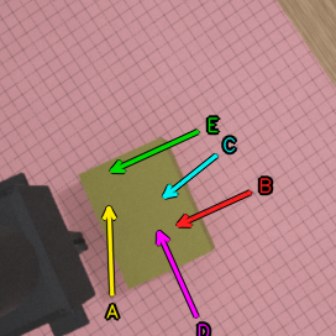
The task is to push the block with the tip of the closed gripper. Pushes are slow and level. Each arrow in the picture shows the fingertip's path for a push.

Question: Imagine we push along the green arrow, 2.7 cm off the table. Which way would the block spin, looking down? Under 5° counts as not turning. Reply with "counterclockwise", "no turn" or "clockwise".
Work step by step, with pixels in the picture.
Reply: The push goes from [197, 131] to [112, 170].
In the picture, it goes mostly left.
The center of mass is at [149, 211].
The push's line passes above the center of mass.
Pushing left, above the center of mass, turns it counterclockwise.
Answer: counterclockwise
